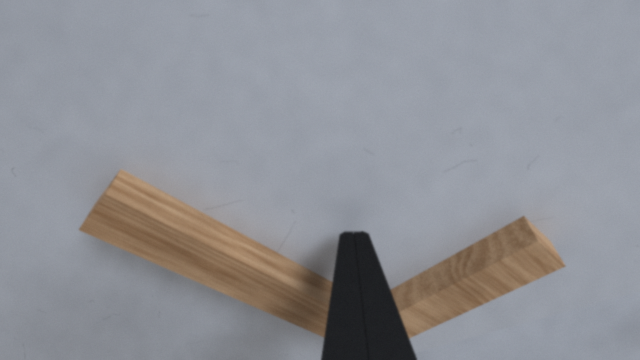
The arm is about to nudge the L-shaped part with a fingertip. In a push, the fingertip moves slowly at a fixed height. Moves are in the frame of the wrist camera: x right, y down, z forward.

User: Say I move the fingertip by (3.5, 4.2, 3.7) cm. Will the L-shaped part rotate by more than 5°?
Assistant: Yes.

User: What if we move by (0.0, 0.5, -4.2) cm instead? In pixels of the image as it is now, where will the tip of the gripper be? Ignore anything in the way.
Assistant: (370, 288)

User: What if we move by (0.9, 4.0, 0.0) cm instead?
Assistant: (382, 356)
